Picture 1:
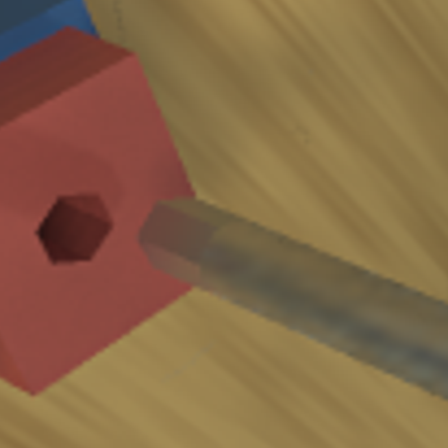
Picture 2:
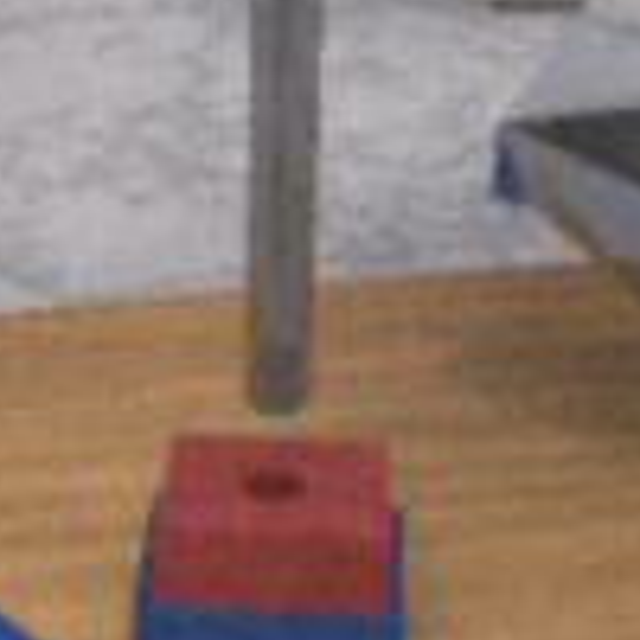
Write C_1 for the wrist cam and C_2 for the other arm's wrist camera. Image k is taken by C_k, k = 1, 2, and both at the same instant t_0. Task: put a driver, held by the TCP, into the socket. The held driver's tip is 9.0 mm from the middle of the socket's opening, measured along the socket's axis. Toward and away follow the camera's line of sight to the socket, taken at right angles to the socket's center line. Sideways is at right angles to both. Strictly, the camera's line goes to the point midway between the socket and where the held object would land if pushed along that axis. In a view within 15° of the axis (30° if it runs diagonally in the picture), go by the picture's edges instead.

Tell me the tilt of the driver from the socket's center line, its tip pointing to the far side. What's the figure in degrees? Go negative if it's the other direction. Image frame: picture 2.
0

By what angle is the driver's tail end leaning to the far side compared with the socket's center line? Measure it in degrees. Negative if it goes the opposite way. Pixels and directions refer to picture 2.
0

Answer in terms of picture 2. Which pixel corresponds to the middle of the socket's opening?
(274, 486)

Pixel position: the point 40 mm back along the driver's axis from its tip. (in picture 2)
(284, 95)

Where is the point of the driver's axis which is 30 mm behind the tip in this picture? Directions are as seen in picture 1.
(379, 321)

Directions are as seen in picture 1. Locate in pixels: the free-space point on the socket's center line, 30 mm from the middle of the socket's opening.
(278, 325)

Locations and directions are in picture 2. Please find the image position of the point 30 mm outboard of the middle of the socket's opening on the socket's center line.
(285, 262)

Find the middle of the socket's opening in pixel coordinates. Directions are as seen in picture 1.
(75, 228)

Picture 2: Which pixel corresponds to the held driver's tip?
(276, 405)

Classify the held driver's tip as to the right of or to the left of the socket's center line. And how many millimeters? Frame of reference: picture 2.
0 mm

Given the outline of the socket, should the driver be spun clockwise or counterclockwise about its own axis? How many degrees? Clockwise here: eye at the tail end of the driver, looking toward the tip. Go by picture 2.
Clockwise, 3 deg

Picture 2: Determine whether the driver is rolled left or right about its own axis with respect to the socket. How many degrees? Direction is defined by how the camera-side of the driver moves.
Right, 3 deg

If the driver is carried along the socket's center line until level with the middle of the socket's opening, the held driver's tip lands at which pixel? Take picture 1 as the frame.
(111, 203)

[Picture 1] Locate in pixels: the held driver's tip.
(169, 230)

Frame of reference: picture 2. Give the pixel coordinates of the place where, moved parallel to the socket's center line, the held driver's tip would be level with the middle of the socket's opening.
(273, 469)

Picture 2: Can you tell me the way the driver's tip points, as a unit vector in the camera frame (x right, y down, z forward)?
[-0.02, 0.79, 0.61]

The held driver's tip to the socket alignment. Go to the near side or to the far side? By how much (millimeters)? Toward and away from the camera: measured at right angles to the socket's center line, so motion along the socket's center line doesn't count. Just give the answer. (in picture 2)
Near side, 4 mm

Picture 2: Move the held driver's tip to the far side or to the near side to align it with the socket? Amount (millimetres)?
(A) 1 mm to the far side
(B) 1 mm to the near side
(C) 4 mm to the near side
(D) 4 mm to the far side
C
